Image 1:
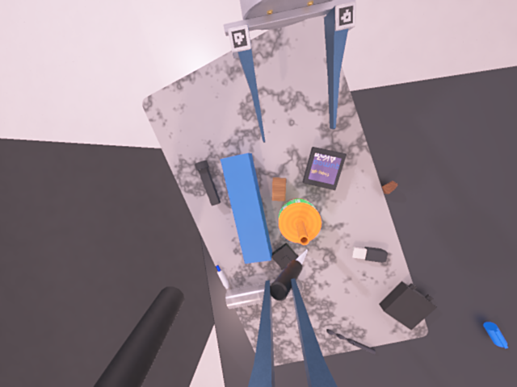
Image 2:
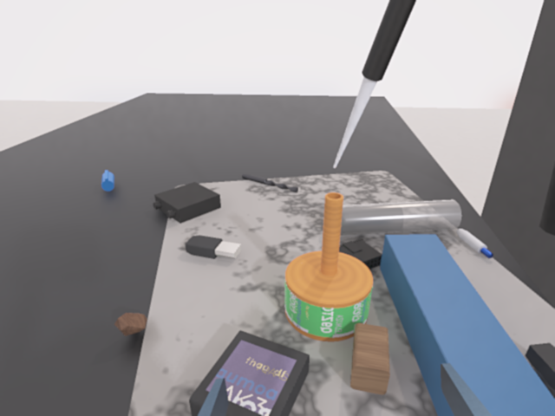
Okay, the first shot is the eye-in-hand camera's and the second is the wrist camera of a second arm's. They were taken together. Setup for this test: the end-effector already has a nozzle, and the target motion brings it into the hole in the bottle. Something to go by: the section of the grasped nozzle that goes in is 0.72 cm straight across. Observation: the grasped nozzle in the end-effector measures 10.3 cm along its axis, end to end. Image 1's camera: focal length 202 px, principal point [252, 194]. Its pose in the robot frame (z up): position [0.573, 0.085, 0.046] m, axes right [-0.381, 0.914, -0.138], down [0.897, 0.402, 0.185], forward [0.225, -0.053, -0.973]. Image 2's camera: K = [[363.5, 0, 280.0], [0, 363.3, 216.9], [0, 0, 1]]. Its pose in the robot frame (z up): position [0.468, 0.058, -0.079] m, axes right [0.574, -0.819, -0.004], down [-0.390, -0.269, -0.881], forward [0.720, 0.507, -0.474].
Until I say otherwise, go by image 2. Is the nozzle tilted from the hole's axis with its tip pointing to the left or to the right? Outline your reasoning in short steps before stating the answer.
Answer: Tip at [334, 167]
50 mm back along its center line: [367, 86]
If it were straight, that would be at [340, 76]
The difference has a component of 27.0 px to the right
At about 2.0 px/mm, that's 27.0 / 2.0 = 13.5 mm
Its tail end leans asin(13.5 / 50) = 16° that way, so its tip points to the left
Answer: left
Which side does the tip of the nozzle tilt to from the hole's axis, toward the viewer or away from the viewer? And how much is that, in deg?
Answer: away, 12 deg
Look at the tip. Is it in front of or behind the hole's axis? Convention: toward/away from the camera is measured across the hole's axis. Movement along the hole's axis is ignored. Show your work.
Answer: Image 2: tip at [334, 167], hole at [334, 196]
Image 1: tip at [307, 250], hole at [304, 240]
Let g be the gap along the axis, d the offset away from image 2's camera, and s the offset to the right in image 2
s ≈ -1.1 mm
In image 2 it looks 16.7 mm out along the axis: 0.91 g + 0.42 d = 16.7
In image 1 it looks 10.2 mm out along the axis: 0.41 g + 0.89 d - 0.21 s = 10.2
Solving: g = 16.7 mm, d = 3.5 mm
Answer: behind
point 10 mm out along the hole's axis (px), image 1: [305, 244]
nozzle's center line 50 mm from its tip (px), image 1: [297, 264]
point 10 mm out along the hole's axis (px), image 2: [335, 180]
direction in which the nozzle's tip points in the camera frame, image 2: [-0.23, 0.71, 0.66]
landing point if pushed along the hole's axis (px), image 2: [332, 193]
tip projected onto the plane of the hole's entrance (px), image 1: [305, 243]
